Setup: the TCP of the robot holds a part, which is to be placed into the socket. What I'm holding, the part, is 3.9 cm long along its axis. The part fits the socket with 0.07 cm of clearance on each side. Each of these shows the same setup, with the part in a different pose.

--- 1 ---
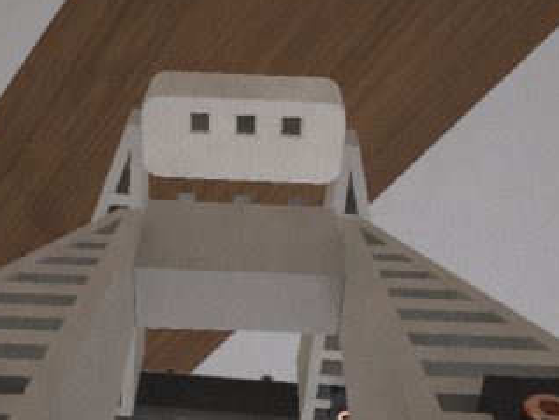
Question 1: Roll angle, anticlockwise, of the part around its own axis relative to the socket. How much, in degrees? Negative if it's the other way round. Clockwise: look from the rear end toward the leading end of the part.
0

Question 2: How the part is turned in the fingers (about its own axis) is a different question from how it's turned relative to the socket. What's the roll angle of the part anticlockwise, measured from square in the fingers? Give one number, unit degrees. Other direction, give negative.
0

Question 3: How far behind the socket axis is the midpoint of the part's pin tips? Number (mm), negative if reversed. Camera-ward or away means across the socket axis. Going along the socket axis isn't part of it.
0.0

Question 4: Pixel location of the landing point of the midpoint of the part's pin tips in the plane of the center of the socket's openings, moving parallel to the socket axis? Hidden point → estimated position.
(245, 125)

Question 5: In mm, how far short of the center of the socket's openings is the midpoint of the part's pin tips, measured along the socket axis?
45.8 mm

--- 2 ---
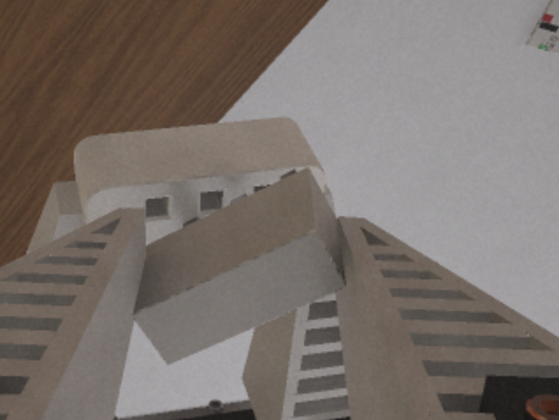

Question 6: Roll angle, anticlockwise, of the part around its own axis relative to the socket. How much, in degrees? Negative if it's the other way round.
31

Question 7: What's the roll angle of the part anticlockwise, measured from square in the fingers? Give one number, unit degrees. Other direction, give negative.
31

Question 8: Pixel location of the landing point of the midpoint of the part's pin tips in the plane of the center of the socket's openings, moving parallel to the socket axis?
(238, 195)

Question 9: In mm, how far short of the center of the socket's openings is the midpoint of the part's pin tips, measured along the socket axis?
2.8 mm

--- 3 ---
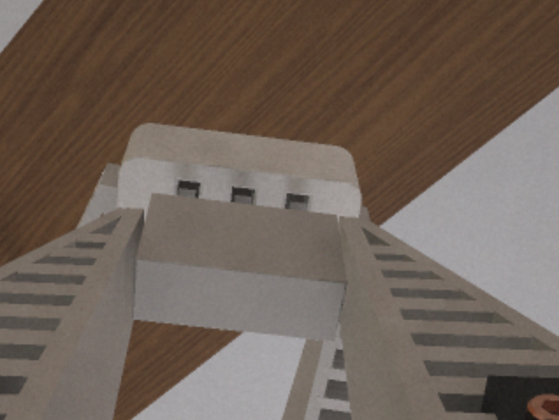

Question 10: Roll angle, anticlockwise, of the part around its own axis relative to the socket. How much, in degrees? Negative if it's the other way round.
0

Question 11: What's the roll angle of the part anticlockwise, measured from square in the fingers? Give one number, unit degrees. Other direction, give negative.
-5

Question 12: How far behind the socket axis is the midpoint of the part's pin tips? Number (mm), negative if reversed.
-0.4

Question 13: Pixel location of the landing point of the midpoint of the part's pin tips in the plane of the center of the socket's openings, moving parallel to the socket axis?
(242, 197)

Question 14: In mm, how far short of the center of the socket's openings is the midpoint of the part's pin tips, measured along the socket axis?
2.8 mm

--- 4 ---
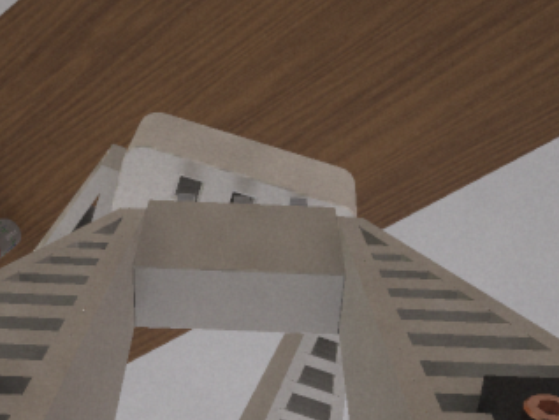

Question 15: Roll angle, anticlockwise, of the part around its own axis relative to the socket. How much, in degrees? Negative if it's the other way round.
14

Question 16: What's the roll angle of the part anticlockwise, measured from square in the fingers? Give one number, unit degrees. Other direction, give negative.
0

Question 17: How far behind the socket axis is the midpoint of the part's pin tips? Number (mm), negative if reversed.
-2.0

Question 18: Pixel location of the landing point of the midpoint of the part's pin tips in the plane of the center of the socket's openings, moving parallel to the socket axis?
(243, 197)

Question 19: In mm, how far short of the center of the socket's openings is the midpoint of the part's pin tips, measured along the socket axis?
2.6 mm

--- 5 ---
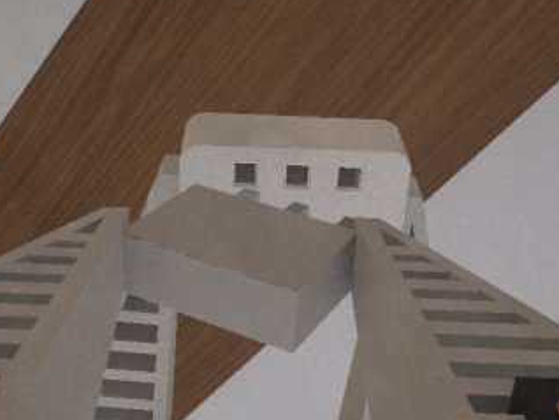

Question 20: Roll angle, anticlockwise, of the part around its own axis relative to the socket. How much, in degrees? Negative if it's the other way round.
0

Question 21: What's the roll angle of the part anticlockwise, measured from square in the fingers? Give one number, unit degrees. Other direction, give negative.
0

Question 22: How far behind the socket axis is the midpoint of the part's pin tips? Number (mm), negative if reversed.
0.3

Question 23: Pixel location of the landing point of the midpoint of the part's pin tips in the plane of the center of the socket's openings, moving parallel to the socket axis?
(298, 177)

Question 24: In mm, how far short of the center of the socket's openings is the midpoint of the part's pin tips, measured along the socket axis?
17.0 mm

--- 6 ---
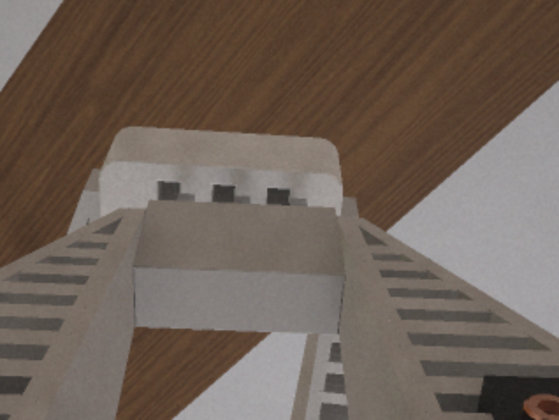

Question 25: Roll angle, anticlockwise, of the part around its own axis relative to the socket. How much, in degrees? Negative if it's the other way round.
1

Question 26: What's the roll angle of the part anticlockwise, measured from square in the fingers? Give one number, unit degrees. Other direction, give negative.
0

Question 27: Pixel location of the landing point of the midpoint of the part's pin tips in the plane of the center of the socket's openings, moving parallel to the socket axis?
(242, 197)

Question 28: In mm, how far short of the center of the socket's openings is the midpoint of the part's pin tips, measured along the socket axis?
2.7 mm

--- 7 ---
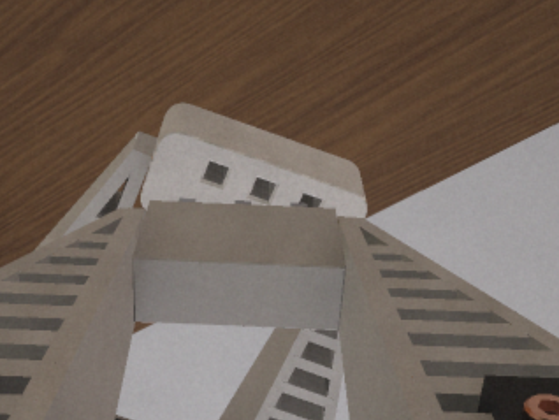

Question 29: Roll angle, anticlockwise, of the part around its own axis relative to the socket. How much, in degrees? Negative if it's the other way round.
18

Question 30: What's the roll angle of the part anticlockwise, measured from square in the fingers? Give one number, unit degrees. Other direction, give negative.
0

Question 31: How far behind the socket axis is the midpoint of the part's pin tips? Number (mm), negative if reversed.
-5.4

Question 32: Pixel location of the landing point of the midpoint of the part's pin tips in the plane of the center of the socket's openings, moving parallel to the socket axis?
(244, 169)

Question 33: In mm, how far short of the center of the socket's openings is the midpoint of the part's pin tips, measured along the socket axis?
20.4 mm

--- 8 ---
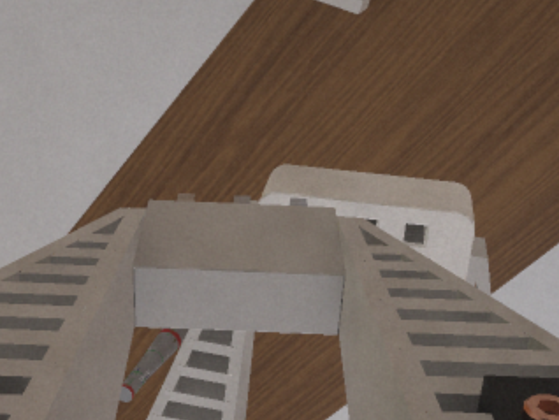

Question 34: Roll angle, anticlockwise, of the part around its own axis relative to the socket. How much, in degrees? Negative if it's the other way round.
0

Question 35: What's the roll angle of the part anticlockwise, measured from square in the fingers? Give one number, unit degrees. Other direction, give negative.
0

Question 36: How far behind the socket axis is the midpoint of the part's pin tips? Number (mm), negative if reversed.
-9.8

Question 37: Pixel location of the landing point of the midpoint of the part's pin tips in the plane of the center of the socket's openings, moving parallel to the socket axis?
(262, 161)

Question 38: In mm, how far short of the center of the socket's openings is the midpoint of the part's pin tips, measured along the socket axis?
26.1 mm
